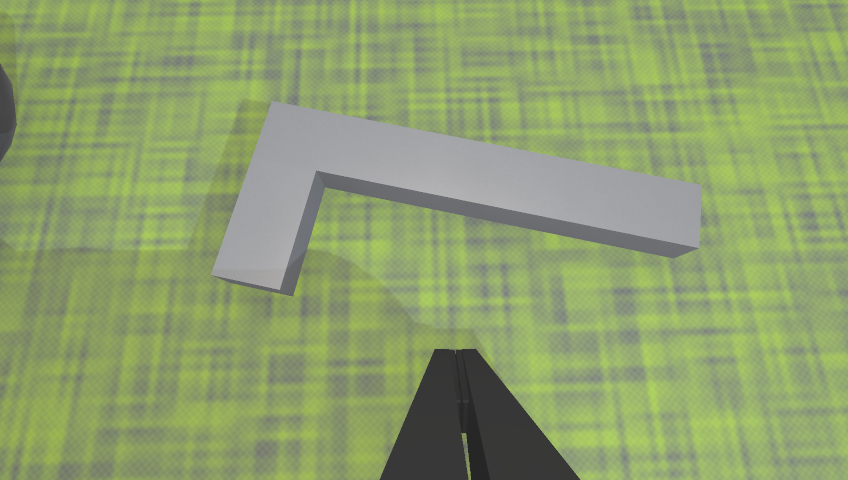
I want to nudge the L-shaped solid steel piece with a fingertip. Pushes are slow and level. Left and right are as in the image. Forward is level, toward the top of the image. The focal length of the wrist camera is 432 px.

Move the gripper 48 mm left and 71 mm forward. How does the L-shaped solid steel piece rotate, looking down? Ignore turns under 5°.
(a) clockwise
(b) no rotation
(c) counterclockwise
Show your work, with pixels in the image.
The push goes from (454, 363) to (303, 136).
In the image, it goes mostly up.
The center of mass is at (431, 189).
The push's line passes left of the center of mass.
Pushing up, left of the center of mass, turns it clockwise.
Answer: a
